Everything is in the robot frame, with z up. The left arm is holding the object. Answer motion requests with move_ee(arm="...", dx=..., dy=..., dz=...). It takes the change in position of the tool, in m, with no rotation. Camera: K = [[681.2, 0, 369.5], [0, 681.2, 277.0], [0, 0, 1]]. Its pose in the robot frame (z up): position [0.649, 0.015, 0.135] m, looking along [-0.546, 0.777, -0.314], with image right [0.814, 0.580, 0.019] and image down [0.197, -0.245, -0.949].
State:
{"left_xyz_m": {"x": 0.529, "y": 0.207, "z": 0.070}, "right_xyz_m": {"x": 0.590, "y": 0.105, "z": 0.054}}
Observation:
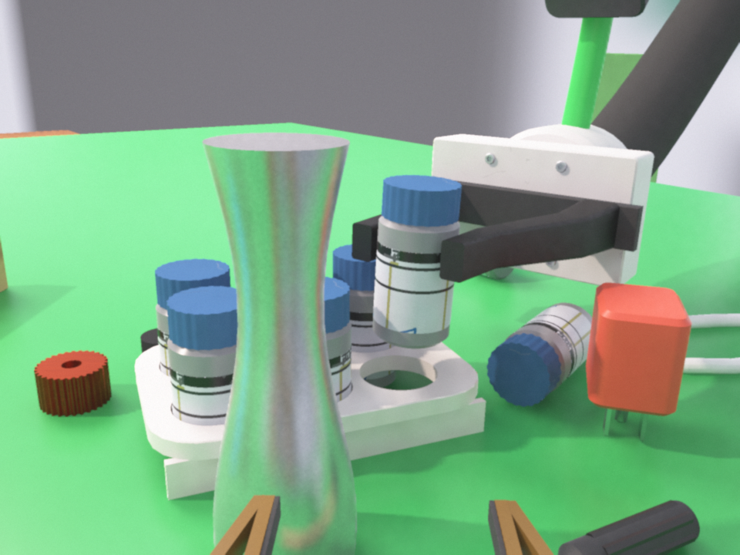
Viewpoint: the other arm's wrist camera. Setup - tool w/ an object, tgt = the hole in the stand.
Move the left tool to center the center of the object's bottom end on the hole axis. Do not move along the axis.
move_ee(arm="left", dx=-0.004, dy=-0.001, dz=0.000)
